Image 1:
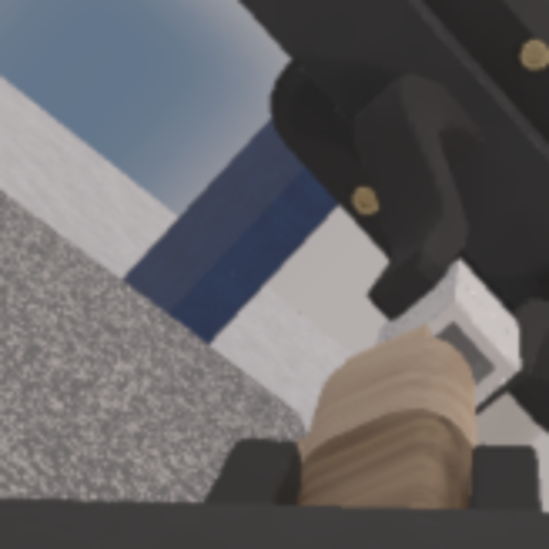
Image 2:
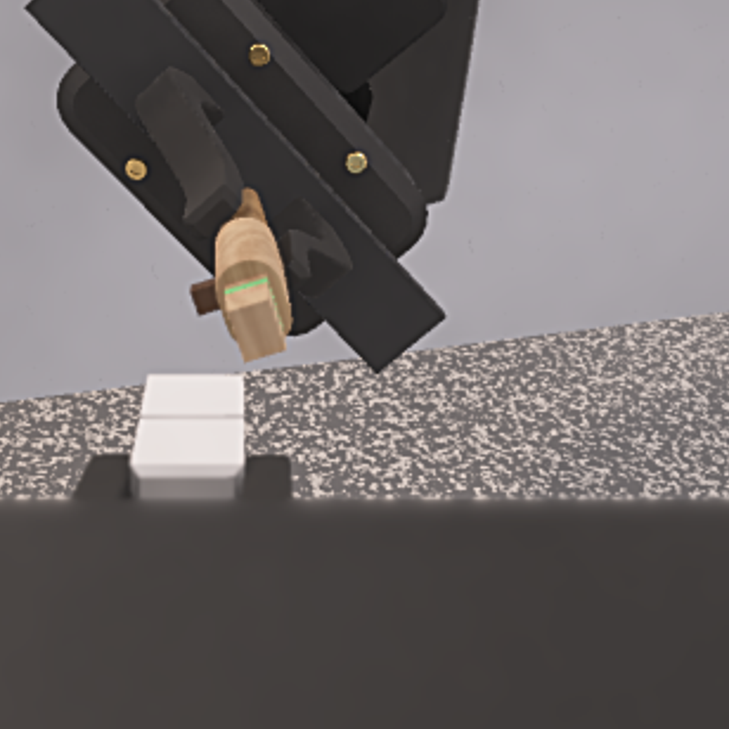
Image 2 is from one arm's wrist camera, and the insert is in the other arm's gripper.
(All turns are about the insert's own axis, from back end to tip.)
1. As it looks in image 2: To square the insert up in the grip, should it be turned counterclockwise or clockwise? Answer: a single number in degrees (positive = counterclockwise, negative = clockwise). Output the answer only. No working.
+25

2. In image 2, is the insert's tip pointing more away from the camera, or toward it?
toward

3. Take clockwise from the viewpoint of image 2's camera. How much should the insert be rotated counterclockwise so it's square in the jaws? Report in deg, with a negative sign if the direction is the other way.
+25

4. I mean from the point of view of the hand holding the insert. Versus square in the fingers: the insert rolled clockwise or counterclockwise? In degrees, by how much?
counterclockwise, 25°
